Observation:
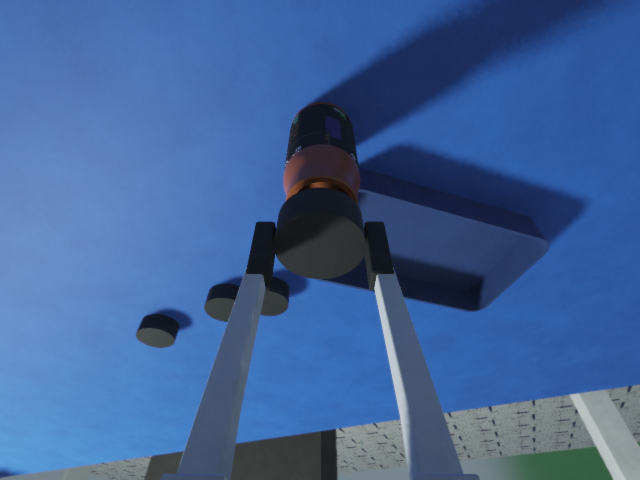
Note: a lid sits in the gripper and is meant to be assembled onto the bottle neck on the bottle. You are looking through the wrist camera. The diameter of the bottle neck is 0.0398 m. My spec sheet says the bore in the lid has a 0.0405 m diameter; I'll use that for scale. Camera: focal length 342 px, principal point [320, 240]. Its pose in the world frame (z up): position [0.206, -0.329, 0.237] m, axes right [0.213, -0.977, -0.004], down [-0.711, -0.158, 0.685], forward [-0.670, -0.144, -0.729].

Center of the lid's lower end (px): [320, 222]
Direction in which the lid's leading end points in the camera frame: [0.01, -0.67, 0.74]
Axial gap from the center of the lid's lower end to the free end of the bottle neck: 10.4 mm
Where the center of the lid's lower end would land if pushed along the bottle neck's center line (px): [320, 210]
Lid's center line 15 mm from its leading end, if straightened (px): [320, 242]
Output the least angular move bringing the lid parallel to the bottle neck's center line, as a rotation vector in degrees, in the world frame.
[1, -1, 0]
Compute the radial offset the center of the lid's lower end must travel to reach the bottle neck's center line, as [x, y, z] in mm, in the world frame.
[2.4, -0.3, 0.0]
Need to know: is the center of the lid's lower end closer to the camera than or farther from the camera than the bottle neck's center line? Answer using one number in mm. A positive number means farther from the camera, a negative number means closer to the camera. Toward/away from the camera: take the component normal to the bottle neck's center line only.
2.3
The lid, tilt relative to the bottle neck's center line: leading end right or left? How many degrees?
0°
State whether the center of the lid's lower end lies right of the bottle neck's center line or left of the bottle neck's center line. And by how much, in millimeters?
Left, 0.8 mm
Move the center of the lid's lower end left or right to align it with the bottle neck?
Right
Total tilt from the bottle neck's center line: 1°
